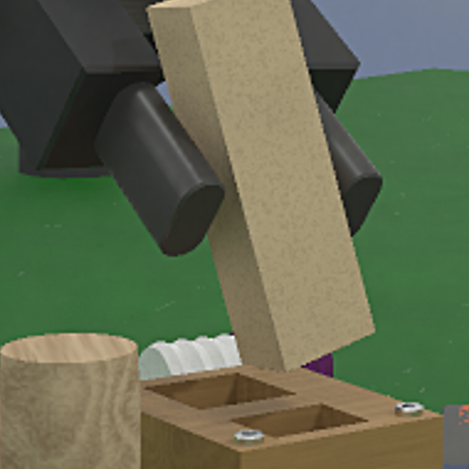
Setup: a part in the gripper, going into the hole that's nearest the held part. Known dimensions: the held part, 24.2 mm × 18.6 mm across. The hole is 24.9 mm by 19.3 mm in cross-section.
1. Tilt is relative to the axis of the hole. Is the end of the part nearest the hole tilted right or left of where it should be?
right
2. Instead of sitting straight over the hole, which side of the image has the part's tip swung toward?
Right
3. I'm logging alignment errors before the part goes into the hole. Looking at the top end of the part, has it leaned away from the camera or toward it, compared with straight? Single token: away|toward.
toward
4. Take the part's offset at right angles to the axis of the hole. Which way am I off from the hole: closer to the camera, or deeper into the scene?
Deeper into the scene.
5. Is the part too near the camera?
No
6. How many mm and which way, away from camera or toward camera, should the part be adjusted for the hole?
4.5 mm toward the camera.
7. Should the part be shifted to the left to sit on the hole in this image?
Yes
